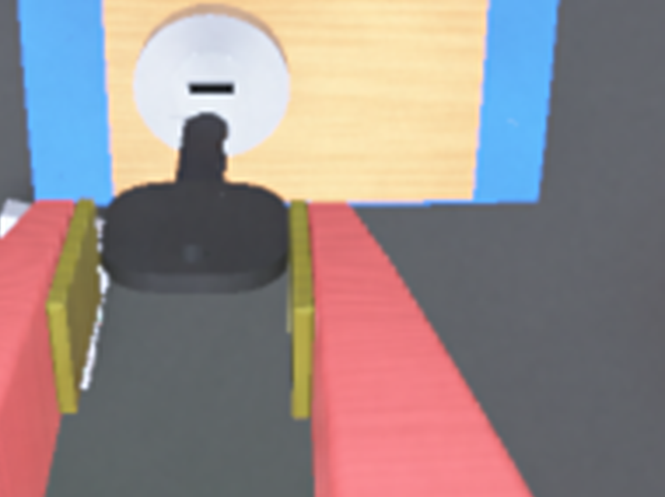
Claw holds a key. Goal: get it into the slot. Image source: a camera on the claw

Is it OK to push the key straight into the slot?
Yes. It's lined up and straight, so slide it straight in.
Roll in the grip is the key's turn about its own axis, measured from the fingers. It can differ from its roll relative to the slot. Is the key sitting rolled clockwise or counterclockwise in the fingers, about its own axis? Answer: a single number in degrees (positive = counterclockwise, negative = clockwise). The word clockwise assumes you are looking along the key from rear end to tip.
0.0
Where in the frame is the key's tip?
(208, 117)
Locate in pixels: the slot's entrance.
(211, 88)
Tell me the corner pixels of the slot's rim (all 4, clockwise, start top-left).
(187, 81), (234, 81), (234, 94), (188, 94)
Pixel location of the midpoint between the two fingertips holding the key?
(193, 249)
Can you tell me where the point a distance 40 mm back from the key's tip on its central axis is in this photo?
(194, 244)
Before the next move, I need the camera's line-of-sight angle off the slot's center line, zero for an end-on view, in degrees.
23.3 degrees
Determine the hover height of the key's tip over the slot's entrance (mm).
12.1 mm
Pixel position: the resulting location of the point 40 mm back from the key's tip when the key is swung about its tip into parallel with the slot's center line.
(194, 244)
